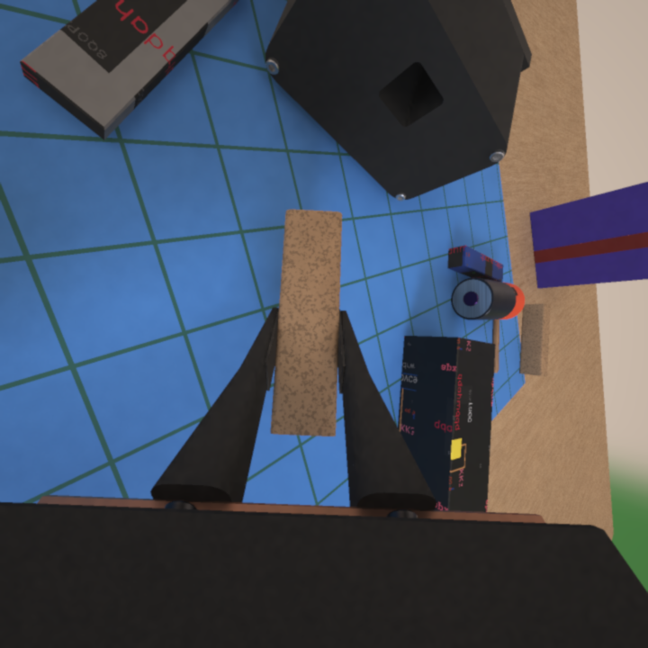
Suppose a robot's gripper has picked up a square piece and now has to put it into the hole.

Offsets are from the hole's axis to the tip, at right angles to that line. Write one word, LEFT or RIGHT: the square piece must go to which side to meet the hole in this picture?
RIGHT
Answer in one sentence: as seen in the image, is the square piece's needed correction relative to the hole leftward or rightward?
Its needed correction is rightward.
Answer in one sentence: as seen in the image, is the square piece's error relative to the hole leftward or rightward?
Its error is leftward.
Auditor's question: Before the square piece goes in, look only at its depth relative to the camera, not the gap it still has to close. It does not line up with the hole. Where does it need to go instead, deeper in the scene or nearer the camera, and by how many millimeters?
Nearer the camera, 4.0 mm
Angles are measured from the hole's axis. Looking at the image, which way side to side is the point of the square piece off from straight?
Left
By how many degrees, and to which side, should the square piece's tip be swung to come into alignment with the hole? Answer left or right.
14 degrees, right
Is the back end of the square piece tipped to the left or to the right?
right
